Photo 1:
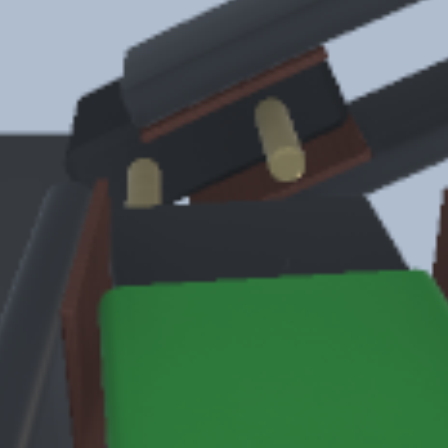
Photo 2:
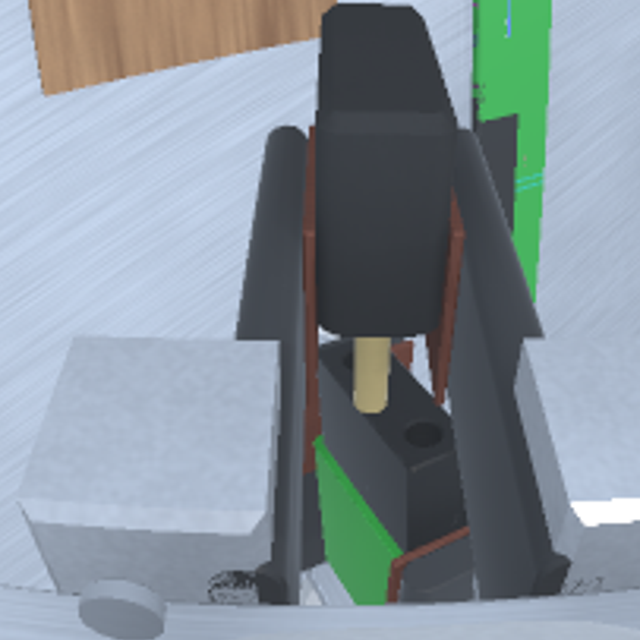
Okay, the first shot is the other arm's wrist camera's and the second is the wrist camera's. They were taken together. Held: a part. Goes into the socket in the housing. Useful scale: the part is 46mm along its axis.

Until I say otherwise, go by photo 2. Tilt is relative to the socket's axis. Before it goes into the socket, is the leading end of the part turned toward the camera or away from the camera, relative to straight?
away
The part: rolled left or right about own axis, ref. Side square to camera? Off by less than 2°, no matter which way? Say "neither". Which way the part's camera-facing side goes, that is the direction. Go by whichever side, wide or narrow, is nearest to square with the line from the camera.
Right
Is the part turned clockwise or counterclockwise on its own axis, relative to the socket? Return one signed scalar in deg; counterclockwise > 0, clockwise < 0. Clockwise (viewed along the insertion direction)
-26
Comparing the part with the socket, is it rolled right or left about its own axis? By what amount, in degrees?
Left, 26°
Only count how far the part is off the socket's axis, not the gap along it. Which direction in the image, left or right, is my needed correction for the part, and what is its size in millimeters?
Right, 3 mm
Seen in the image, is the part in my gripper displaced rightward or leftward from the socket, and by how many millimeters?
Leftward, 3 mm
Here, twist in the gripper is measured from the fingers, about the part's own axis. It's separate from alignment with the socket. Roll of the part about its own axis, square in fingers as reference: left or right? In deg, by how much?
0°
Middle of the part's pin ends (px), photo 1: (214, 199)
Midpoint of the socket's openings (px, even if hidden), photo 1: (239, 241)
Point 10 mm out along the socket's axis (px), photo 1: (227, 203)
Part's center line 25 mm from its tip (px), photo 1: (204, 126)
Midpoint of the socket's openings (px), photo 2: (389, 393)
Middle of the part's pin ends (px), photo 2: (367, 357)
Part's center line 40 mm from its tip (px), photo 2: (377, 93)
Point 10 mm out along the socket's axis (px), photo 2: (389, 339)
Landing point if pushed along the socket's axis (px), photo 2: (368, 391)
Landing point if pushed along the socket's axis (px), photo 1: (221, 223)
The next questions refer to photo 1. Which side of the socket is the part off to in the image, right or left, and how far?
Left, 1 mm
